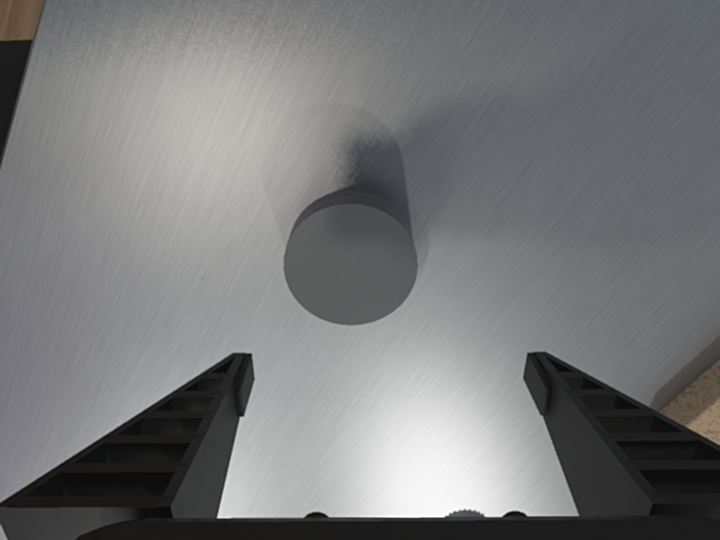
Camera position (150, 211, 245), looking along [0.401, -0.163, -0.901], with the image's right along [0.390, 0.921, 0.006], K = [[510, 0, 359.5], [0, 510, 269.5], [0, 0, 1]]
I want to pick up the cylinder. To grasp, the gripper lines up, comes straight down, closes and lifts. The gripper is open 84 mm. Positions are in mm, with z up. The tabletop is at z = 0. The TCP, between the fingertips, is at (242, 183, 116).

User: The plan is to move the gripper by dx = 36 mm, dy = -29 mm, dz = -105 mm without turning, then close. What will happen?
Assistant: A finger catches its edge, and pushes it aside.

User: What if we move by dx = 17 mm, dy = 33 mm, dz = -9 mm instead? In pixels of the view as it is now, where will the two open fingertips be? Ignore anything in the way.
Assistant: (372, 354) and (627, 353)
